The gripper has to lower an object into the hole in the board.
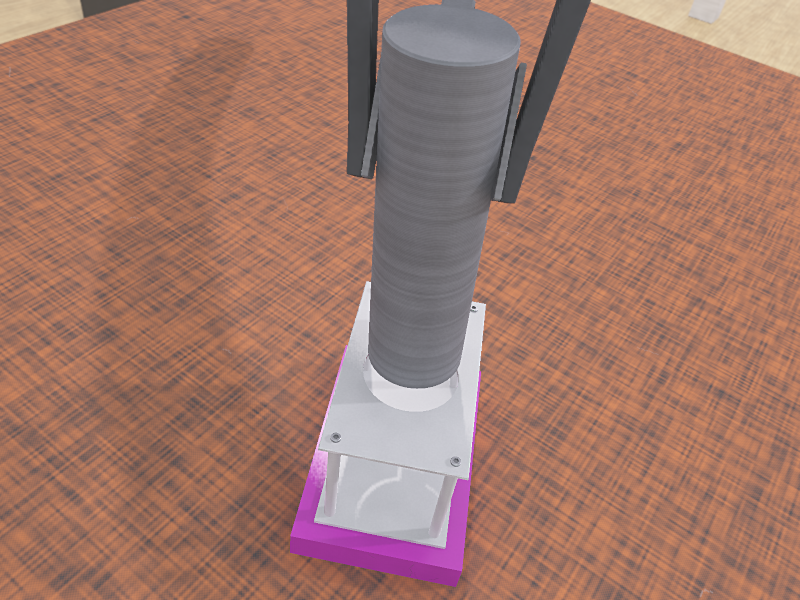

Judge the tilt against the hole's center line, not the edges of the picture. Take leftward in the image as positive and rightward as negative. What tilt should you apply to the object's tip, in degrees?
3°
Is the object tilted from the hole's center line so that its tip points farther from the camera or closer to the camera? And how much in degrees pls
farther, 1°
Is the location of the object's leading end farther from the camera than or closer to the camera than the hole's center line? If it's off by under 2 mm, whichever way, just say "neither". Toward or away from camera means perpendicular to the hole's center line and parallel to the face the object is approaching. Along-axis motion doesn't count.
farther
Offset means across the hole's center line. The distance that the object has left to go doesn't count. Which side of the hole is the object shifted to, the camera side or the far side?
The far side, 4.6 mm.
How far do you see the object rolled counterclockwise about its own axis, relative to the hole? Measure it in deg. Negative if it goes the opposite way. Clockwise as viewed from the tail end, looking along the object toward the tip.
+1
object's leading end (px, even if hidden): [414, 353]
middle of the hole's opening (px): [411, 372]
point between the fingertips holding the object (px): [430, 189]
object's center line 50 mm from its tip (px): [425, 262]
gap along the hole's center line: 7.2 mm
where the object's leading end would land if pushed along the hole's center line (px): [412, 364]
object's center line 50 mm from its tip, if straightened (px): [431, 262]
